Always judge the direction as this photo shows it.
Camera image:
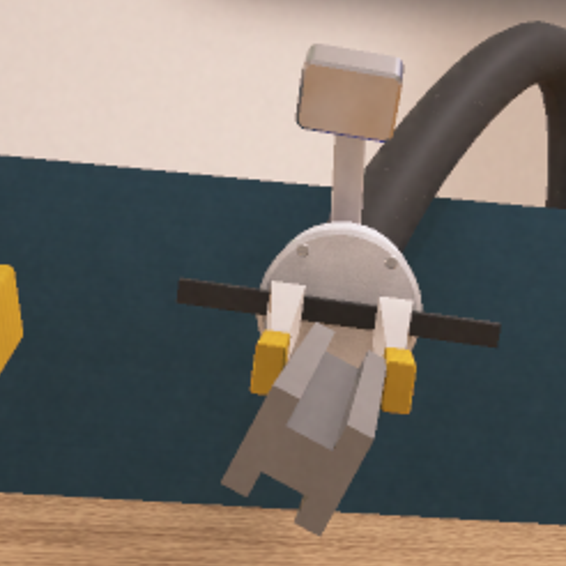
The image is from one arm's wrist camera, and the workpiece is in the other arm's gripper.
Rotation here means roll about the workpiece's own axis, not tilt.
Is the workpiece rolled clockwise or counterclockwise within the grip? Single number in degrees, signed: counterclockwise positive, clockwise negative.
-20
